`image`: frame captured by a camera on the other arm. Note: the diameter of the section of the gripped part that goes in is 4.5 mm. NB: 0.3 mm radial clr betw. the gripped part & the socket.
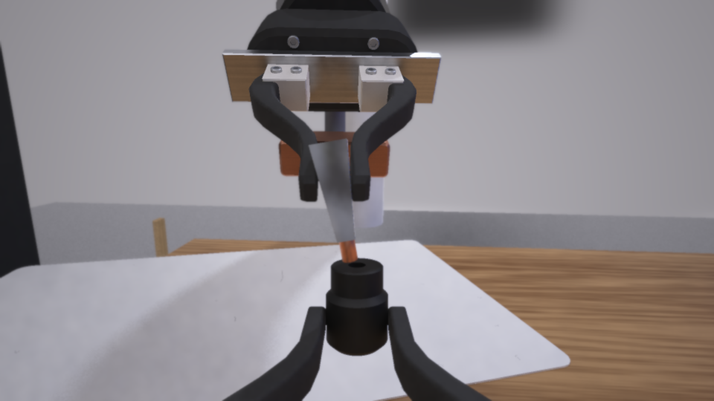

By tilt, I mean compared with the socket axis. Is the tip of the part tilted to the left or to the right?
The tip is tilted to the right.

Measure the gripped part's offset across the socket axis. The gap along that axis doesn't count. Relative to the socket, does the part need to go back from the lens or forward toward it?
Back from the lens, 3.2 mm.

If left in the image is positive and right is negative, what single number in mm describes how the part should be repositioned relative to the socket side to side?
-1.9 mm

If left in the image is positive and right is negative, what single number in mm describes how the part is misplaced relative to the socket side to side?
+1.9 mm

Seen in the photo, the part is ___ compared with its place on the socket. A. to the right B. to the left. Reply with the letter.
B
